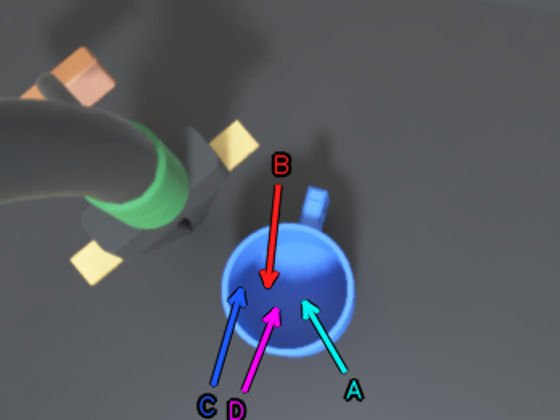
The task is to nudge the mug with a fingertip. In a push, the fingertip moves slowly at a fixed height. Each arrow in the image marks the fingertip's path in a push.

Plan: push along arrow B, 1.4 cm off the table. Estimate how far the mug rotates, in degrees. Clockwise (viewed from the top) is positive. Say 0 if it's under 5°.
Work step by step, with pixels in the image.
The push goes from (278, 186) to (267, 285).
In the image, it goes mostly down.
The center of mass is at (295, 285).
The push's line passes left of the center of mass.
Pushing down, left of the center of mass, turns it counterclockwise.
Answer: -33
